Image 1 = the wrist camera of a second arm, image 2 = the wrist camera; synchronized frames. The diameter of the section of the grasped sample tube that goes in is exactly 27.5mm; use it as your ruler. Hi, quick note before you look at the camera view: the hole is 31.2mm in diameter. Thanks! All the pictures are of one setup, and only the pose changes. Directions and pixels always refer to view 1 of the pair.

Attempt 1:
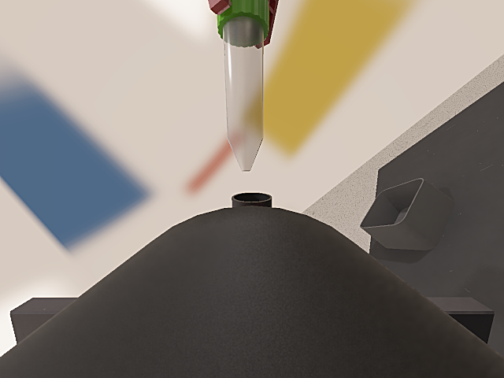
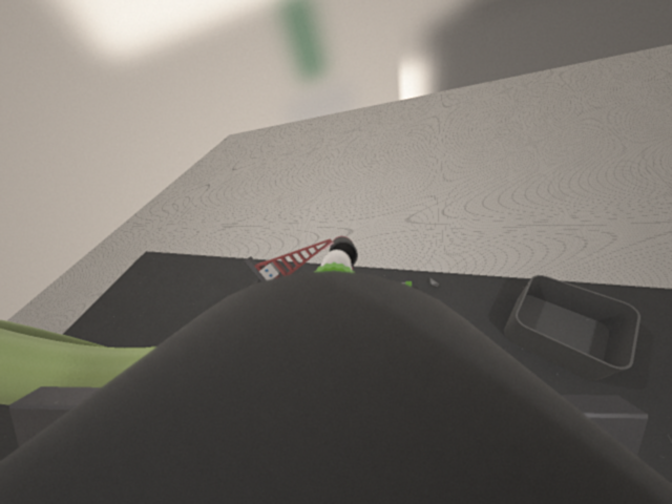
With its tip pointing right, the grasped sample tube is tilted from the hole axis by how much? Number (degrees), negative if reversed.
0
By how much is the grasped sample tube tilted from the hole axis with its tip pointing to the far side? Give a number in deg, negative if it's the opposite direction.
1
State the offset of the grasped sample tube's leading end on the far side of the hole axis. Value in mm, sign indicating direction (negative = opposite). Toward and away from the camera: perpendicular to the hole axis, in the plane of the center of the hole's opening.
-6
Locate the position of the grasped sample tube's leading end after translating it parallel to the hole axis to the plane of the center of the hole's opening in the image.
(246, 198)

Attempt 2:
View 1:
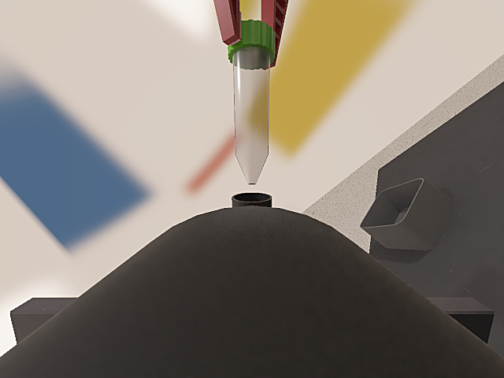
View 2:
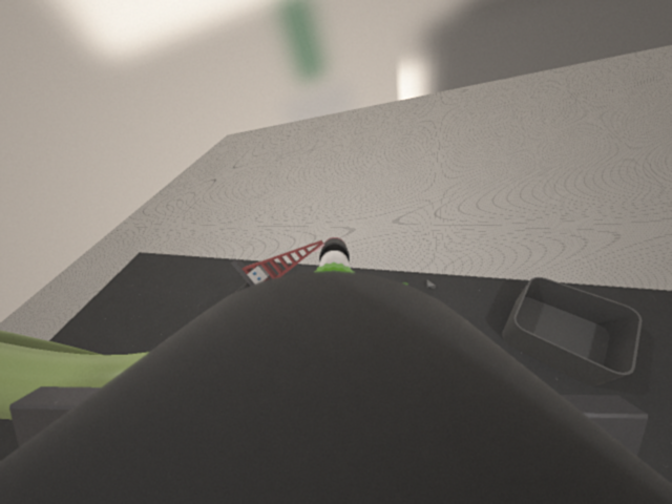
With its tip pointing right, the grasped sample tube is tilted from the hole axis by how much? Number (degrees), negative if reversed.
0
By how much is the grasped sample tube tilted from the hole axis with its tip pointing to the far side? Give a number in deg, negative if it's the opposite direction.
0
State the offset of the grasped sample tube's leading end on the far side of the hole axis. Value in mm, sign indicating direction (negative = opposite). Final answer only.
0
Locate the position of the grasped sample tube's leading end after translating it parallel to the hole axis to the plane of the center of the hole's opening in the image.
(251, 196)
